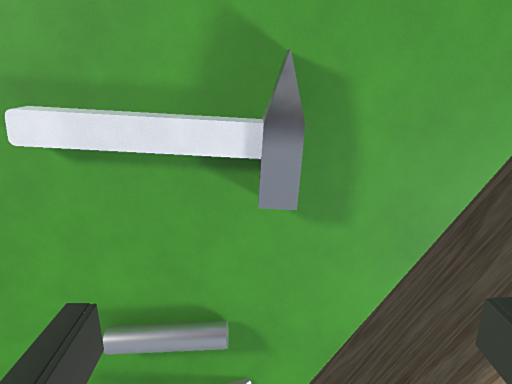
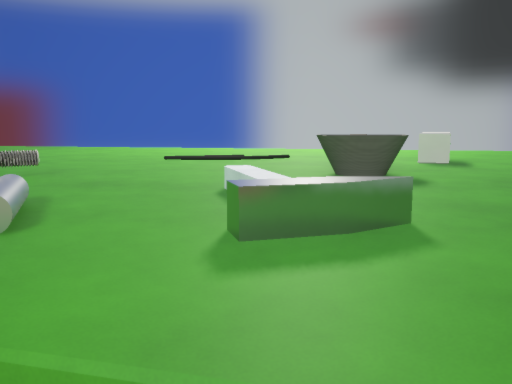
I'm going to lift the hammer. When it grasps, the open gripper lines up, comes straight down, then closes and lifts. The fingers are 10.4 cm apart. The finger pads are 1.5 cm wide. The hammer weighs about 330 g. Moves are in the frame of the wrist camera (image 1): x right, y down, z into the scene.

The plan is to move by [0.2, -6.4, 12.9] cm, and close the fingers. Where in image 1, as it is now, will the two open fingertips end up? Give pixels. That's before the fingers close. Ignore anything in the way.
[190, 146] and [360, 145]

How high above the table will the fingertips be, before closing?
0.8 cm

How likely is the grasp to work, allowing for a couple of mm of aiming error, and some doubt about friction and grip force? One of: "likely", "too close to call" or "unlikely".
unlikely
